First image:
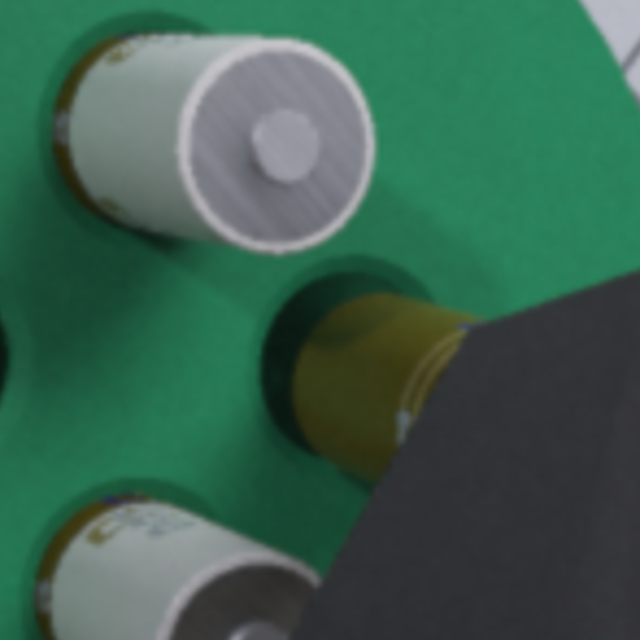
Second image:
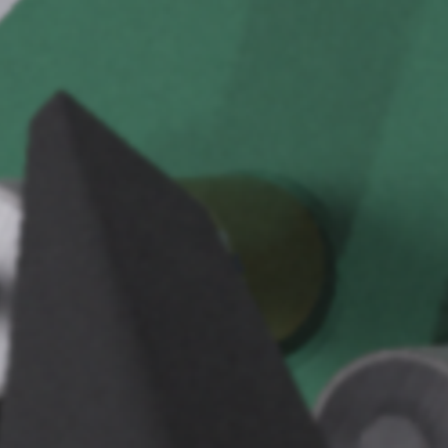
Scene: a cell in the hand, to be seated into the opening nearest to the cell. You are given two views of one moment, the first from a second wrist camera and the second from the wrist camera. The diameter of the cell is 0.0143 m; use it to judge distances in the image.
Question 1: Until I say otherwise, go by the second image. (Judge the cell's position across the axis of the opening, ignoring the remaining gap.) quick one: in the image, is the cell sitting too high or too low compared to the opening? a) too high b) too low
a
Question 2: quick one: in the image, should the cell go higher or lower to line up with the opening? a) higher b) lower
b
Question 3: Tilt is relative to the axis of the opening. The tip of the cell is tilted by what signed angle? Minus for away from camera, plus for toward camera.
-1.5°
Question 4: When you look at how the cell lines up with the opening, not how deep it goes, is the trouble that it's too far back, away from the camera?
No
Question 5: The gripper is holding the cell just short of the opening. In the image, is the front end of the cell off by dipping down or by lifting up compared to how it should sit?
up
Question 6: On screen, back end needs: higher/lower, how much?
Higher, 2.6°
